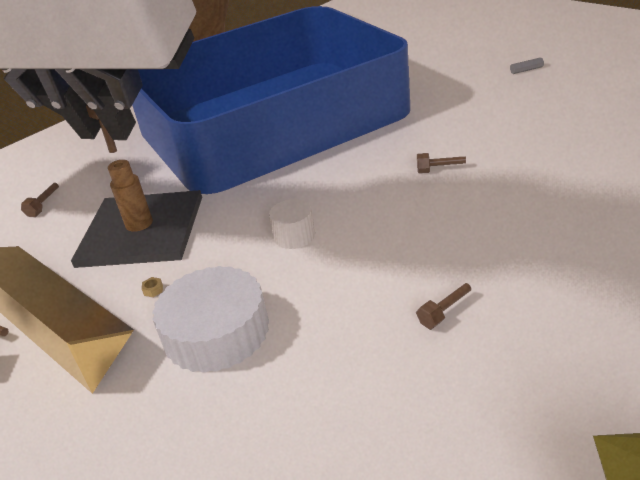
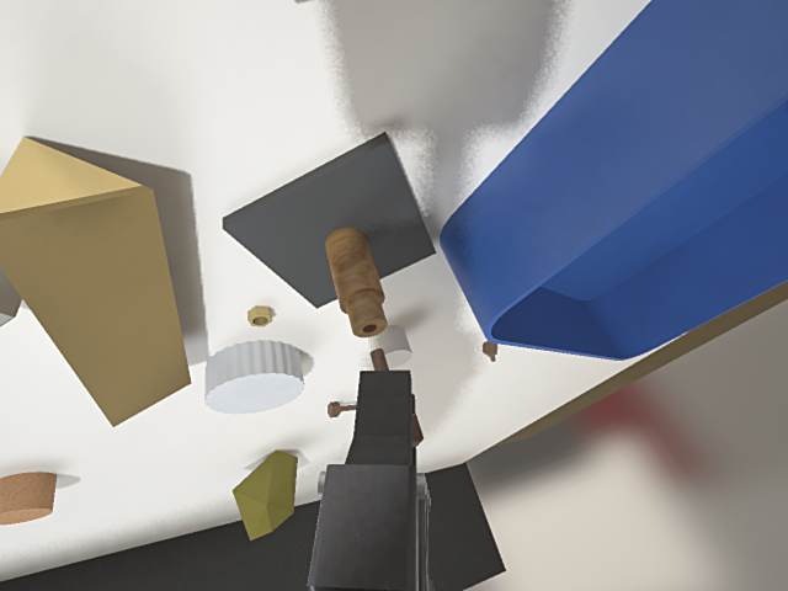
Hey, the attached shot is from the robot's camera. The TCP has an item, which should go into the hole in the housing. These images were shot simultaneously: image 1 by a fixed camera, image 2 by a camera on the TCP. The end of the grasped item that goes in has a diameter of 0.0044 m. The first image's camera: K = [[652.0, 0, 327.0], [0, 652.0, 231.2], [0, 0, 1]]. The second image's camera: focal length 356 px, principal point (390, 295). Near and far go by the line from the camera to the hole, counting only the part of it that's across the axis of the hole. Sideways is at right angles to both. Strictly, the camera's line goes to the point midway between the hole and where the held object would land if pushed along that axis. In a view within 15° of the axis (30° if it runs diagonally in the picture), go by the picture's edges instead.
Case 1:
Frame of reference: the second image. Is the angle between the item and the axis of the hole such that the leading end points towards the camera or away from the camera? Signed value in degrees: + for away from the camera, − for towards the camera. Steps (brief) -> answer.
Leading end at (376, 351)
10 mm back along its center line: (385, 381)
If it were straight, that would be at (385, 381)
The difference has a component of 0.5 px away from the camera
At about 1.23 px/mm, that's 0.5 / 1.23 = 0.4 mm
Its tail end leans asin(0.4 / 10) = 2° that way, so its leading end points towards the camera
=> -2

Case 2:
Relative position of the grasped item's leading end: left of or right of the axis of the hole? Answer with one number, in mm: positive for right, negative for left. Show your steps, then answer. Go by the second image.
Leading end at (376, 351), hole at (370, 328)
Gap along the axis ≈ 8.6 mm
Pushed straight in, it lands at (369, 328)
Its miss has a component of 0.4 px left
Scale that way ≈ 3.06 px/mm
Offset = 0.4 / 3.06 = 0.1 mm
=> -0.1
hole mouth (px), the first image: (118, 164)
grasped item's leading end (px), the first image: (113, 151)
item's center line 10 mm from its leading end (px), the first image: (107, 134)
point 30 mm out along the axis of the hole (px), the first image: (100, 115)
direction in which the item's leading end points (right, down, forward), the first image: [0.08, 0.79, 0.60]
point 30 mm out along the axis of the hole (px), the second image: (396, 418)
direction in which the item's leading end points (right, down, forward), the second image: [-0.28, -0.81, 0.52]
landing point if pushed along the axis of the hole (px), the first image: (118, 164)

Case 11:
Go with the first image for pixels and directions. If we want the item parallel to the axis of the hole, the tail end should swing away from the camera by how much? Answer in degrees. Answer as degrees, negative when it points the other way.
1

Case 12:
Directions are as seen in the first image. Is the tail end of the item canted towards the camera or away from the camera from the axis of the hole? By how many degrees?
towards, 1 degree
